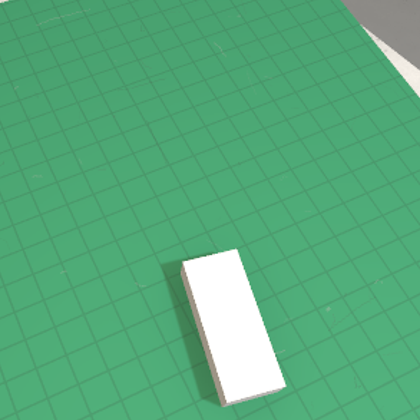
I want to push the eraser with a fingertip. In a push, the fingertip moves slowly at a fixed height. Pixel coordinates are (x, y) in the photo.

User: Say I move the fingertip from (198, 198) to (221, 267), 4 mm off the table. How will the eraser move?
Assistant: It slides along with almost no turn.
